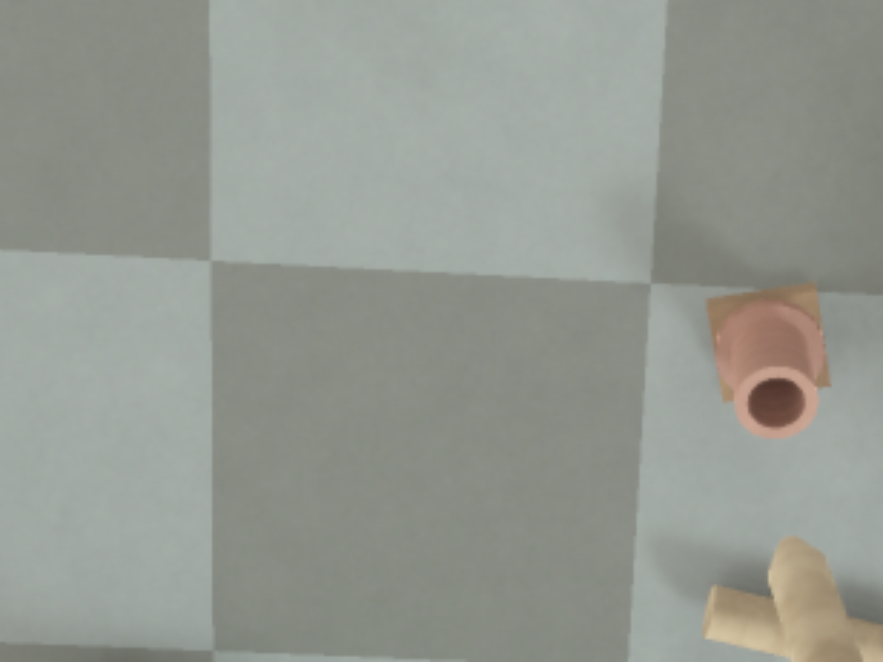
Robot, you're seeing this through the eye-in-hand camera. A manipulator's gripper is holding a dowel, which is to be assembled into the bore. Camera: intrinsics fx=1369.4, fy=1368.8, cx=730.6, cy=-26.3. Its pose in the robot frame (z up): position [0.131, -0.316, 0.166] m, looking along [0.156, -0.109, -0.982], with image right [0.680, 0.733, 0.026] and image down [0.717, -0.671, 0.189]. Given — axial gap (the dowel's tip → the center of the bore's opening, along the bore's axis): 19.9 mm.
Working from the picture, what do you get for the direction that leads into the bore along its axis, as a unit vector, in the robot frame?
[-0.09, 0.06, -0.99]
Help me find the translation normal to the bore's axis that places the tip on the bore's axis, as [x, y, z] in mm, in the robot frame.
[-3.3, 3.0, 0.5]
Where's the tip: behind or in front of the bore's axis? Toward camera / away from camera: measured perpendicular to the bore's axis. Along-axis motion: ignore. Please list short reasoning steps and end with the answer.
Tip at (789, 547), bore at (776, 402)
Gap along the axis ≈ 19.9 mm
Pushed straight in, it lands at (776, 434)
Its miss has a component of 31.5 px away from the viewer
Scale that way ≈ 7.04 px/mm
Offset = 31.5 / 7.04 = 4.5 mm
So: behind
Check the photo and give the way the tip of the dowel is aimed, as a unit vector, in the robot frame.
[-0.18, -0.05, -0.98]
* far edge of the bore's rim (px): (779, 427)
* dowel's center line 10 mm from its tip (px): (811, 613)
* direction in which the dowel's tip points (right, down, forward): [-0.18, -0.28, 0.94]
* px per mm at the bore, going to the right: 8.2
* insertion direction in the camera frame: [-0.04, -0.29, 0.96]
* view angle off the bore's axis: 35°
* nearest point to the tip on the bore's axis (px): (790, 512)
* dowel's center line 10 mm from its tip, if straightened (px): (798, 615)
